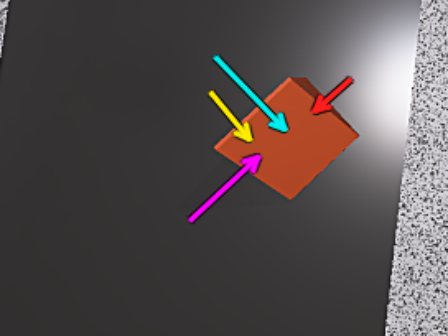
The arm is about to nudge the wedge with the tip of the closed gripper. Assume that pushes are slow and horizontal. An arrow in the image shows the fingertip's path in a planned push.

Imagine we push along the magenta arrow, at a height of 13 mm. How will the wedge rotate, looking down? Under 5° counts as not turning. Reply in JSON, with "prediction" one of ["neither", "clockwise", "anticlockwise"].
{"prediction": "neither"}
